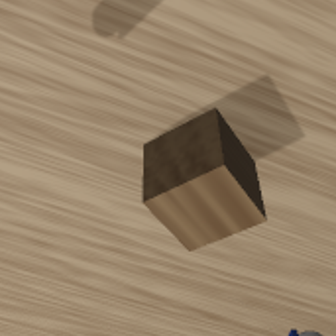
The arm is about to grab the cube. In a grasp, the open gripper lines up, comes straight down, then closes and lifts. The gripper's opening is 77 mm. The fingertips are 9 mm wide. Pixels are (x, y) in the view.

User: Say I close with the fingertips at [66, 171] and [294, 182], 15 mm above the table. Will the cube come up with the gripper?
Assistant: Yes
